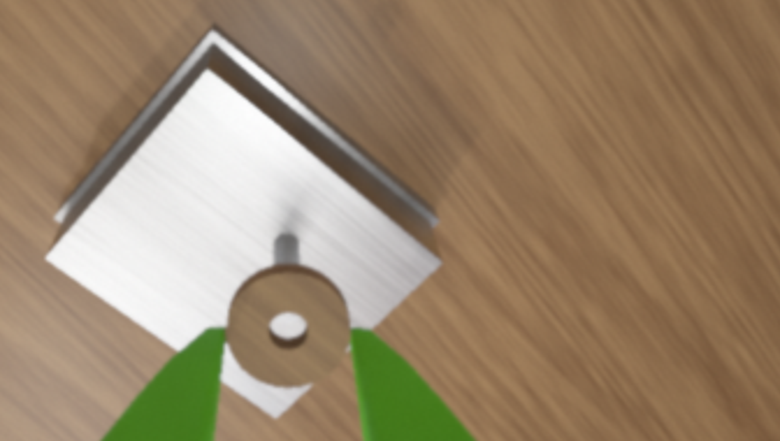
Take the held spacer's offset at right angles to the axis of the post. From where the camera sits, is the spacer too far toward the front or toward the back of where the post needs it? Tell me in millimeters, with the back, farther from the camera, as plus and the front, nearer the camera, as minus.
-7.5 mm
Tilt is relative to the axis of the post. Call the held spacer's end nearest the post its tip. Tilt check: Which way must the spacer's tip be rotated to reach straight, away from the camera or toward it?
The tip must be rotated 9° toward the camera.
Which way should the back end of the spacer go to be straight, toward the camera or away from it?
Away from the camera, by 9°.
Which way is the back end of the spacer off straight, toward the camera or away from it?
Toward the camera, by 9°.
